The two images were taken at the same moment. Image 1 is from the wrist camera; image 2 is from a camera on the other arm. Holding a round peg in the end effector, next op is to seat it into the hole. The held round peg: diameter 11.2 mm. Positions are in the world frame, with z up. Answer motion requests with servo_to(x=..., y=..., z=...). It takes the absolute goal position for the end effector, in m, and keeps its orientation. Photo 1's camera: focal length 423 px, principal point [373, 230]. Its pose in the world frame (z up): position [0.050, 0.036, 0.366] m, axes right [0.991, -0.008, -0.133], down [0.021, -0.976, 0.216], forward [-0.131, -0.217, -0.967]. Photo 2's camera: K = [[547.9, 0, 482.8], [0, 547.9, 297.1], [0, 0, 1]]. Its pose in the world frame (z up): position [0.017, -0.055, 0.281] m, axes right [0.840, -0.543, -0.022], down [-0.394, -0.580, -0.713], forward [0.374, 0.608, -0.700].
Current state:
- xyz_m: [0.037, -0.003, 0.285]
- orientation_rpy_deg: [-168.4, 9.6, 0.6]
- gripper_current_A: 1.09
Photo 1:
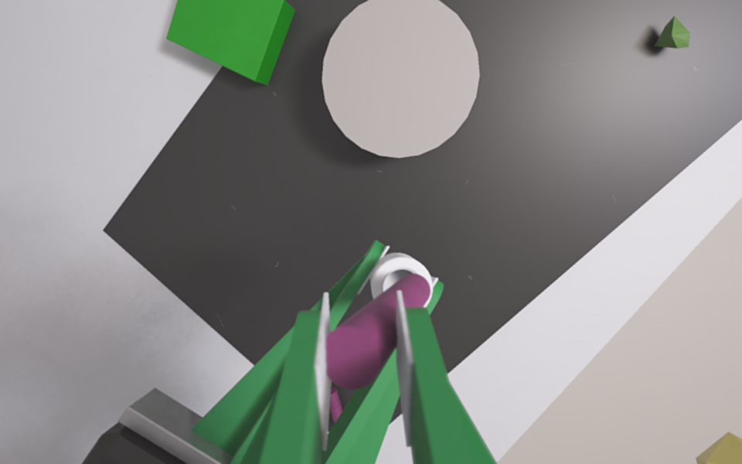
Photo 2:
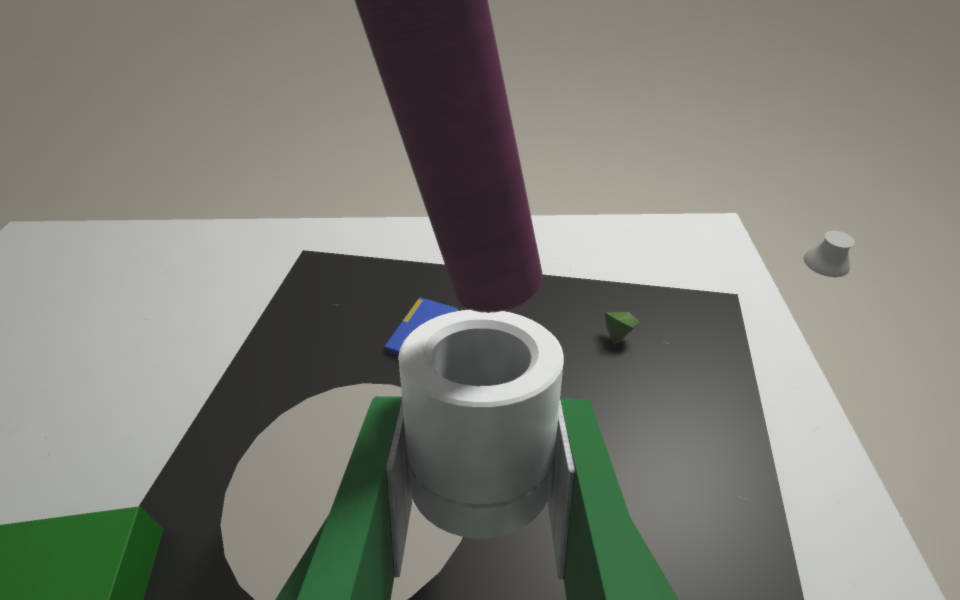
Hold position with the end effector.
servo_to(x=0.037, y=-0.003, z=0.285)
